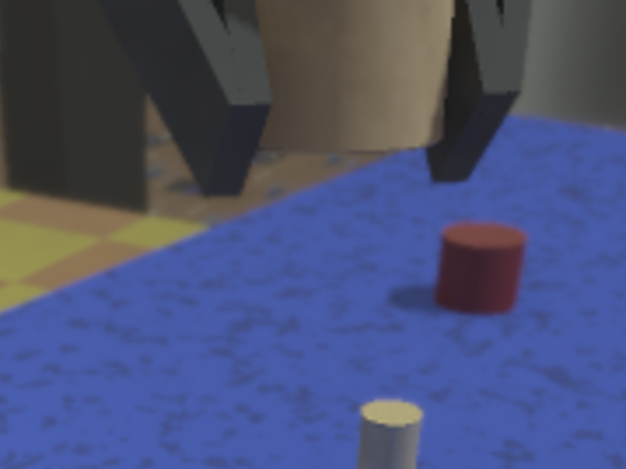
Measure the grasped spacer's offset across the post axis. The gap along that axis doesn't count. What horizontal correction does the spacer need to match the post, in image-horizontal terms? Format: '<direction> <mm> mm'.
right 8 mm
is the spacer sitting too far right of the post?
no
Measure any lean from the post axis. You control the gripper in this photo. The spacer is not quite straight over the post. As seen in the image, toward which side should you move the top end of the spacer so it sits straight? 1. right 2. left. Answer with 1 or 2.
1
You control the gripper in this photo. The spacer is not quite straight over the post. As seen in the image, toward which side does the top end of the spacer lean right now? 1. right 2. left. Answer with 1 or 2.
2
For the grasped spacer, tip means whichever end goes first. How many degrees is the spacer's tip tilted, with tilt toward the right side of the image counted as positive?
2°
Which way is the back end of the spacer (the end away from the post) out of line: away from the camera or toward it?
Away from the camera
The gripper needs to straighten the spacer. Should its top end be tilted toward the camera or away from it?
toward
